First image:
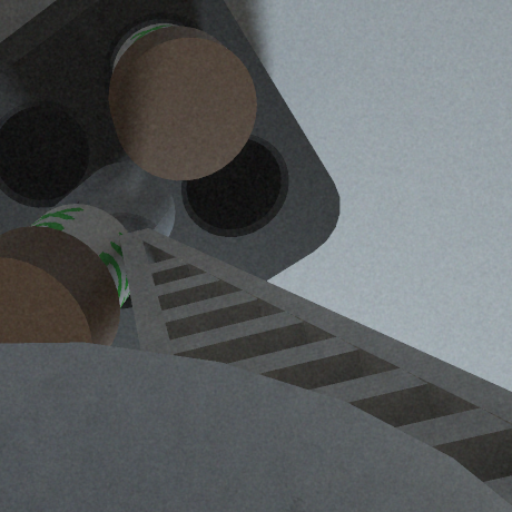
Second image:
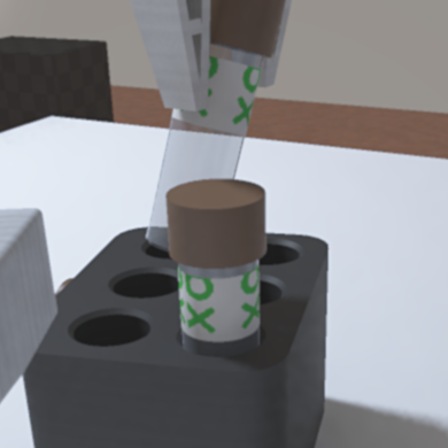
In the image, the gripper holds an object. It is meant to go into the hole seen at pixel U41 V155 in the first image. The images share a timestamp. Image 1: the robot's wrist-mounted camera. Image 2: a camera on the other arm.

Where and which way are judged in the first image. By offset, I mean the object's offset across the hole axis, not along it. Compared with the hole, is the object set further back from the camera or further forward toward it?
Further back
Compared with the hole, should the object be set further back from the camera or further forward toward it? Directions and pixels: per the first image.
Further forward
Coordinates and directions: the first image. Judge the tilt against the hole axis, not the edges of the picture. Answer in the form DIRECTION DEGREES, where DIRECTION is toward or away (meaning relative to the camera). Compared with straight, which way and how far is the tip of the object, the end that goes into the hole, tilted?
away 5
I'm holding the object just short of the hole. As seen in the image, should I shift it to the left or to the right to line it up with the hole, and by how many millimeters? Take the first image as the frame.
To the left, 16 mm
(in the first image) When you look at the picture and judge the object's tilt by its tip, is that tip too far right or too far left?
The tip is too far right.
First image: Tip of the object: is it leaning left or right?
Right.
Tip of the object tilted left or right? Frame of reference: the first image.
Right
